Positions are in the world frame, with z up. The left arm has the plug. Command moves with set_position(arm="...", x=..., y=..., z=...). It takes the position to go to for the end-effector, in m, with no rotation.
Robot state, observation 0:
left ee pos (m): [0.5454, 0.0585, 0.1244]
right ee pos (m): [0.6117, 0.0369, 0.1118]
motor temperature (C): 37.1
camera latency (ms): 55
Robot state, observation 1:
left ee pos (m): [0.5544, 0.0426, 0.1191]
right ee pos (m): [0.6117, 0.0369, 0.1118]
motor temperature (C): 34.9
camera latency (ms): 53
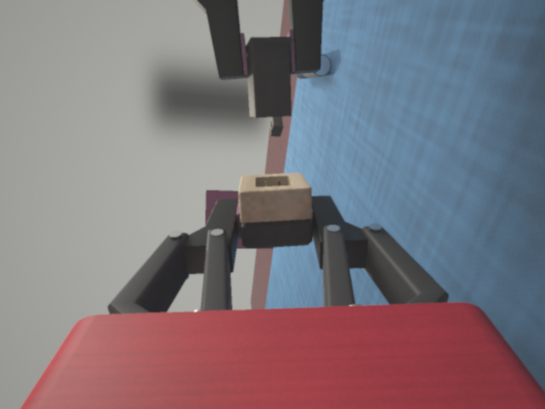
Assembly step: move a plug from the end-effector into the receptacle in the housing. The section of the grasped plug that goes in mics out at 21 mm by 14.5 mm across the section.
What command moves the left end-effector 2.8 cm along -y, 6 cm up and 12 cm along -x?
set_position(arm="left", x=0.4344, y=0.0146, z=0.1791)
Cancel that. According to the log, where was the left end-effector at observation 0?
[0.5454, 0.0585, 0.1244]
